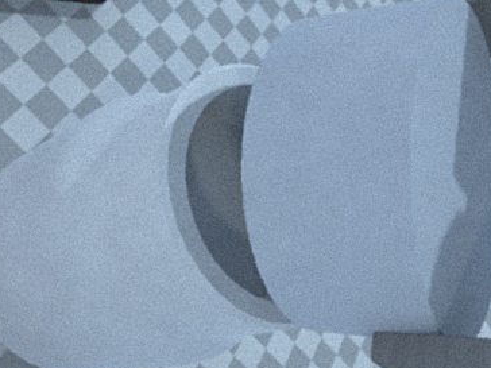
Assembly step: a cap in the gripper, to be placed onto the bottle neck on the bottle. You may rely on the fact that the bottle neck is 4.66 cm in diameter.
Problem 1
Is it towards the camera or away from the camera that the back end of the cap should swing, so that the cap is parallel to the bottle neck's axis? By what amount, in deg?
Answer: towards, 12°
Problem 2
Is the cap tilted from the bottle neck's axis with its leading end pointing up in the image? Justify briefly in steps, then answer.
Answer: Leading end at [326, 173]
20 mm back along its center line: [447, 171]
If it were straight, that would be at [429, 139]
The difference has a component of 36.6 px down in the image
At about 6.86 px/mm, that's 36.6 / 6.86 = 5.3 mm
Its back end leans asin(5.3 / 20) = 15° that way, so its leading end points up in the image
Final answer: yes
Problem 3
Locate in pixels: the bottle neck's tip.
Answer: [276, 190]
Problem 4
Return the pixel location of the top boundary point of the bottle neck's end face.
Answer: [235, 67]
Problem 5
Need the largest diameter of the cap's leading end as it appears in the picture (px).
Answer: 313 px
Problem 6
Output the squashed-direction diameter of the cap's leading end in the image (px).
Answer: 142 px
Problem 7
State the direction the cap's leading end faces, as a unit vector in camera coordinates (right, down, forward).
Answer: [-0.87, 0.02, 0.49]
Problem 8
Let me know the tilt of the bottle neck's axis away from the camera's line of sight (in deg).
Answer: 46°
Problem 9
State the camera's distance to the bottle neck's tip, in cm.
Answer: 11.2 cm
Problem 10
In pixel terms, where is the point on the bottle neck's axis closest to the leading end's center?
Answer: [318, 176]
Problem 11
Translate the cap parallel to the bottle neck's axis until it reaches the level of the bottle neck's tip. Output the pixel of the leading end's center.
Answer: [284, 187]
